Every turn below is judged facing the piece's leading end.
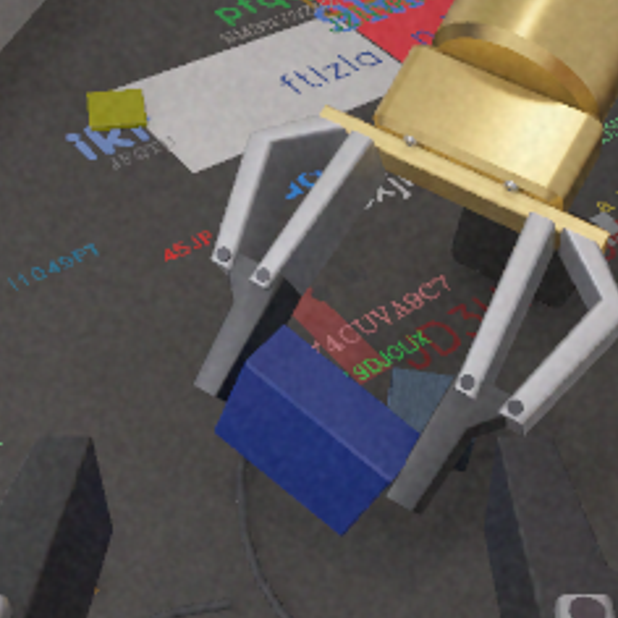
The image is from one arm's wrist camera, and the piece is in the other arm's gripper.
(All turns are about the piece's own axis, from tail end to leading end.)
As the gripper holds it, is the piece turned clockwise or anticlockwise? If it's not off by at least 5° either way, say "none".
Clockwise
